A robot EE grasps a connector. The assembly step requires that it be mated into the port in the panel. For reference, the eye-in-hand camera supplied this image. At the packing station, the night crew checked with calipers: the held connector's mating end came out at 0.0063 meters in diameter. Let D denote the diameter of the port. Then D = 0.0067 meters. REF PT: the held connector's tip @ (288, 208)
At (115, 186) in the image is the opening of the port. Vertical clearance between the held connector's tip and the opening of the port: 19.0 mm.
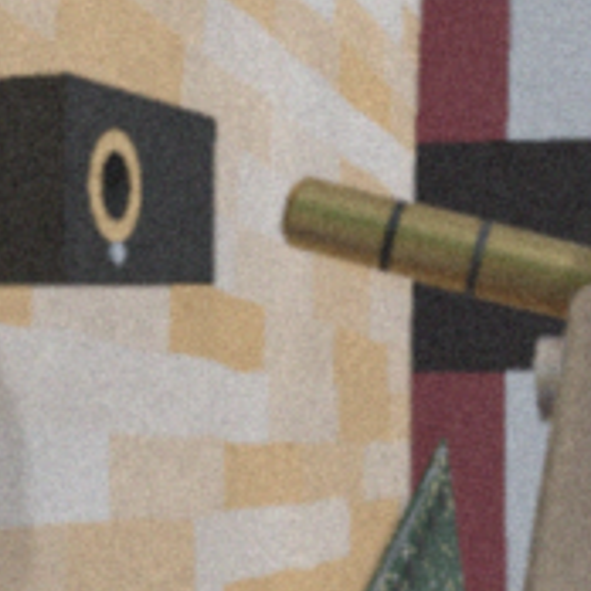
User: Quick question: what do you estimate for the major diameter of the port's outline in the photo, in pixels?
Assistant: 73 px
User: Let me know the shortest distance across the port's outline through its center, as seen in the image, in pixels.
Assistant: 32 px
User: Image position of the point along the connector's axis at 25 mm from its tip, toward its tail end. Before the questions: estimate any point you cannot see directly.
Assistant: (569, 281)
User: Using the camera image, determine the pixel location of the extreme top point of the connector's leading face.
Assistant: (294, 183)
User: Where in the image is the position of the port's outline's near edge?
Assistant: (99, 186)
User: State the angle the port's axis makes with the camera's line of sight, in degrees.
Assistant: 63°
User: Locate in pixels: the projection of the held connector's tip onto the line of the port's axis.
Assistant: (304, 180)
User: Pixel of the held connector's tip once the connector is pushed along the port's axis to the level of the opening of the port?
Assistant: (95, 213)
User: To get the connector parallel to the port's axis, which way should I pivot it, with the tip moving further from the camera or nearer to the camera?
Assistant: Further
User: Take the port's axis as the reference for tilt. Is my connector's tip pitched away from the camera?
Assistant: No.
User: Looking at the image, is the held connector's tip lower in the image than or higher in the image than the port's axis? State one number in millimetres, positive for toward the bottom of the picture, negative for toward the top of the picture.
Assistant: +2
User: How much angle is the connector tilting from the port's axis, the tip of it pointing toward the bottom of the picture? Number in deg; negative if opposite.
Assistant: -16
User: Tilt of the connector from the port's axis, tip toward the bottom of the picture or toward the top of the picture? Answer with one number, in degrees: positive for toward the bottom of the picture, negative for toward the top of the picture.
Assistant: -16
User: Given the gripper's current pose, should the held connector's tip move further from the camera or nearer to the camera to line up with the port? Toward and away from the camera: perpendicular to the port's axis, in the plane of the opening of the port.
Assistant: Further
